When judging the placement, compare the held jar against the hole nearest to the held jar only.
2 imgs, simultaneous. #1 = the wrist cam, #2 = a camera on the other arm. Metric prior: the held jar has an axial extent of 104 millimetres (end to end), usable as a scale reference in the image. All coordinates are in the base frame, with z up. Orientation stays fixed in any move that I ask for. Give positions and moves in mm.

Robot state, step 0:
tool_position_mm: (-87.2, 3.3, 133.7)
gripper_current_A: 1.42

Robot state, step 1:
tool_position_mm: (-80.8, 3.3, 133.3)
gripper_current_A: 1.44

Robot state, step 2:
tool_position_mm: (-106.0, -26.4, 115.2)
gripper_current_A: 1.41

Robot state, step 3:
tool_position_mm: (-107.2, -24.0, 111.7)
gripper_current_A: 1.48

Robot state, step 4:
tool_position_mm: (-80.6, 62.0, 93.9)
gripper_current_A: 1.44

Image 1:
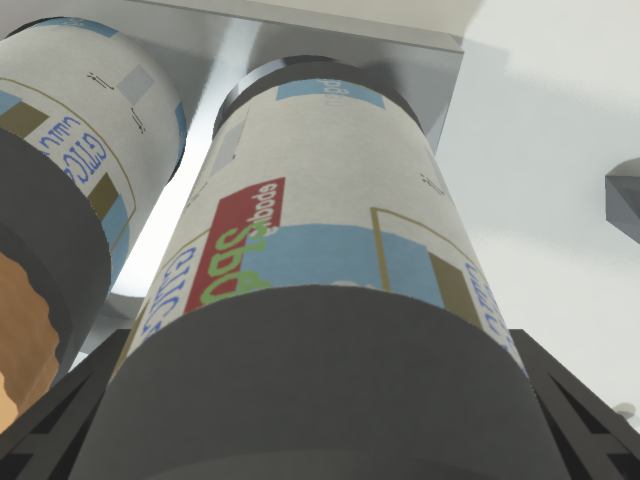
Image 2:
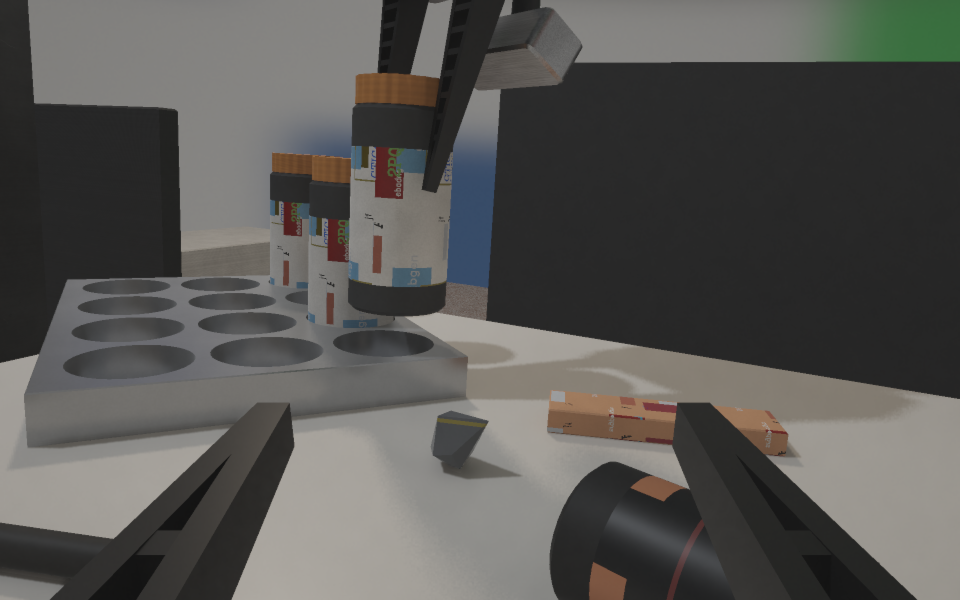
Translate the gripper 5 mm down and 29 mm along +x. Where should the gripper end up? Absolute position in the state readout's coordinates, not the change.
(-51.6, 62.0, 88.9)
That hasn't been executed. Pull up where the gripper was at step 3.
(-107.2, -24.0, 111.7)
